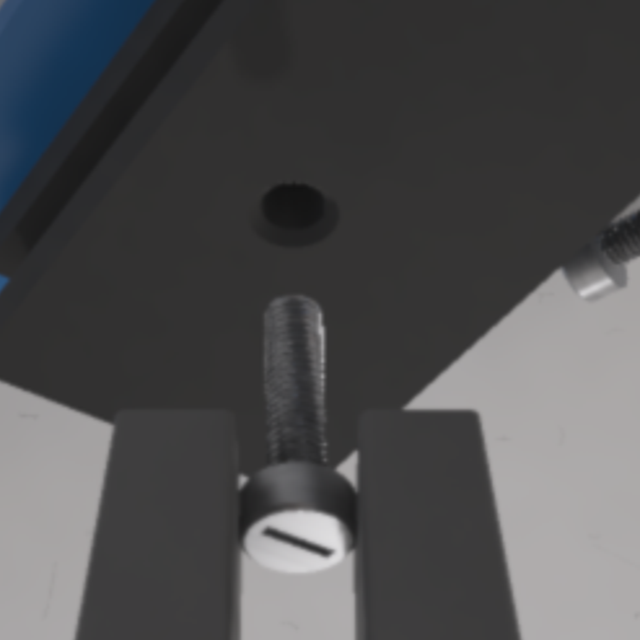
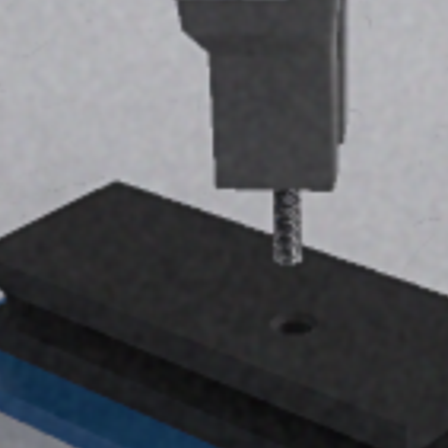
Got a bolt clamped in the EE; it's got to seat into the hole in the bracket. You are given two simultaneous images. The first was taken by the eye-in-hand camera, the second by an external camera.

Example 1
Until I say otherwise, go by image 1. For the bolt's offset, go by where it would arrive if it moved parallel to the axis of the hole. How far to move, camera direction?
0.9 mm away from the camera.
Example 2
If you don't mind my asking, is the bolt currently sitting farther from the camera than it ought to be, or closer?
closer
